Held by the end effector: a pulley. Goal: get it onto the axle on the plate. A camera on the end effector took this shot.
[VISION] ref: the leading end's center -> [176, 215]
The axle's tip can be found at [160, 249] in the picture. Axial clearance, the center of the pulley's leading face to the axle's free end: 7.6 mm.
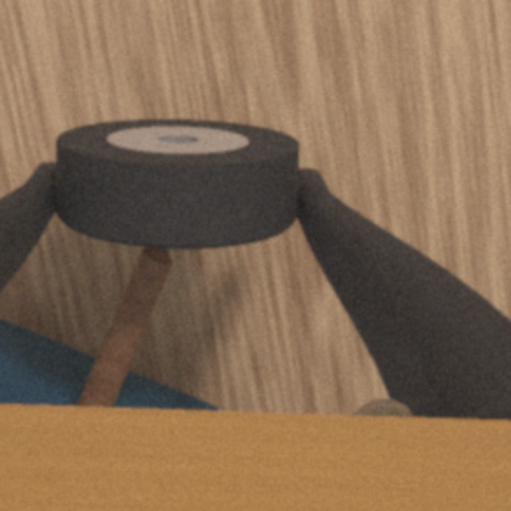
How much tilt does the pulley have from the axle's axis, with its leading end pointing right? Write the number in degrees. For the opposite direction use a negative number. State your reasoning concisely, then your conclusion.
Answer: Leading end at [176, 215]
10 mm back along its center line: [177, 161]
If it were straight, that would be at [197, 165]
The difference has a component of 19.7 px left
At about 5.53 px/mm, that's 19.7 / 5.53 = 3.6 mm
Its tail end leans asin(3.6 / 10) = 21° that way, so its leading end points right
So: 21
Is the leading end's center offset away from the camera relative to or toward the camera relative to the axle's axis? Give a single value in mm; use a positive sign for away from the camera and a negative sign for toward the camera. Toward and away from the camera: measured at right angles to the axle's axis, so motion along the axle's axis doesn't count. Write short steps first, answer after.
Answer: Leading end at [176, 215], axle at [160, 249]
Gap along the axis ≈ 7.6 mm
Pushed straight on, it lands at [160, 252]
Its miss has a component of 2.5 px toward the camera
Scale that way ≈ 1.66 px/mm
Offset = 2.5 / 1.66 = 1.5 mm
So: -1.5
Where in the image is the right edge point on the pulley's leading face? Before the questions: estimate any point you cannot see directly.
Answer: [296, 221]
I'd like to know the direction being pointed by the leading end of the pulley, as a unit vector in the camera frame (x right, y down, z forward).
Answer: [-0.02, 0.99, 0.17]
